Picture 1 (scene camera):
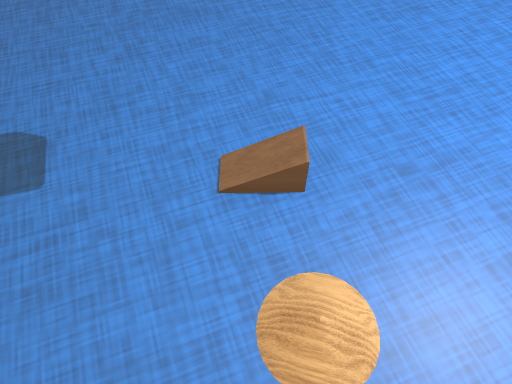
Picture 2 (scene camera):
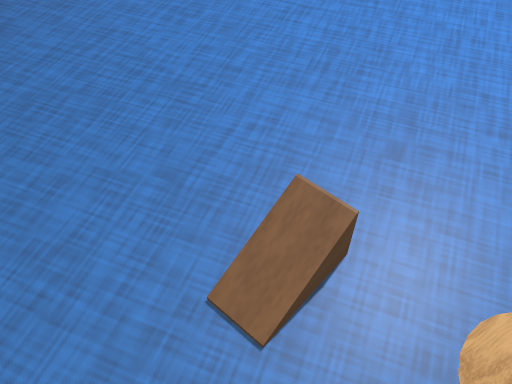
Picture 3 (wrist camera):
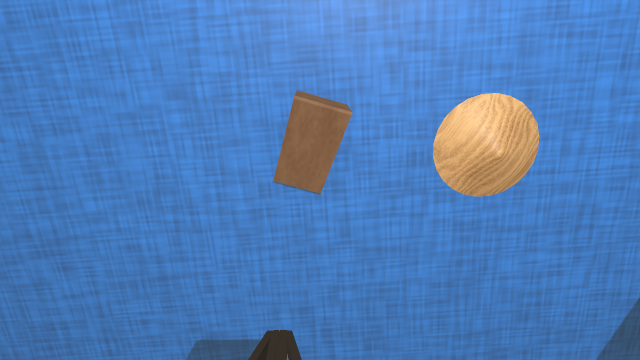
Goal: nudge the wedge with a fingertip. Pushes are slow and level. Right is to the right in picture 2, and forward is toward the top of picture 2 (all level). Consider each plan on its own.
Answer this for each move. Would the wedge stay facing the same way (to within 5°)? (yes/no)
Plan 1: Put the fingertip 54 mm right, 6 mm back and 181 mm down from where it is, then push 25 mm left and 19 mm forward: no
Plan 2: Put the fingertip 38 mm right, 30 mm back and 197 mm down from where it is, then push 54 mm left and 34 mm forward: no
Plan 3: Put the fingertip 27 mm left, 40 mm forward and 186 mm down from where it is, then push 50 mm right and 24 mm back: no
